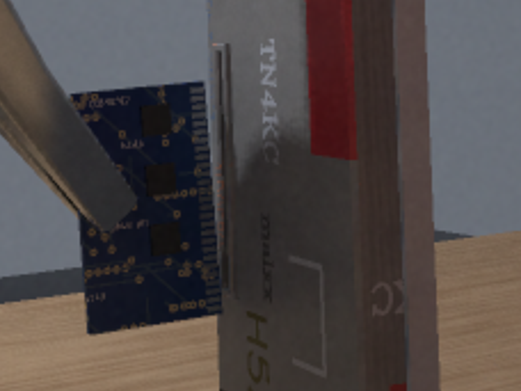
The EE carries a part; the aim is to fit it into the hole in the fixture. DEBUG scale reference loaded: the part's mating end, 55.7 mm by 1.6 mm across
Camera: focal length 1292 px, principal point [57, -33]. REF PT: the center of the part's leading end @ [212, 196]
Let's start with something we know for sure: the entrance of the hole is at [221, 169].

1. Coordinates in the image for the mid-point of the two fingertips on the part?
[113, 215]
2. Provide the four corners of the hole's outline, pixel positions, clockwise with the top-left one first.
[215, 53], [220, 53], [227, 287], [223, 286]
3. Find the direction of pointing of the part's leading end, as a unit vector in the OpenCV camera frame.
[0.94, -0.06, 0.33]
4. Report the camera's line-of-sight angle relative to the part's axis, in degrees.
65 deg
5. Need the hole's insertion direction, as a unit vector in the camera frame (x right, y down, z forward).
[0.94, -0.01, 0.34]
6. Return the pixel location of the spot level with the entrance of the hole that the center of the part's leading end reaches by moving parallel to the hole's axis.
[222, 195]
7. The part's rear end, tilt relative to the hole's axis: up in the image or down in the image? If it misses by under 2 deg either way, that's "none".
Down
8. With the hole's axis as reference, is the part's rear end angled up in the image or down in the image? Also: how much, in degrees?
Down, 3 deg
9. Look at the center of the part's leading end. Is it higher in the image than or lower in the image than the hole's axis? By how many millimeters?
Lower, 6.2 mm
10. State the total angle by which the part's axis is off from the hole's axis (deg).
3 deg
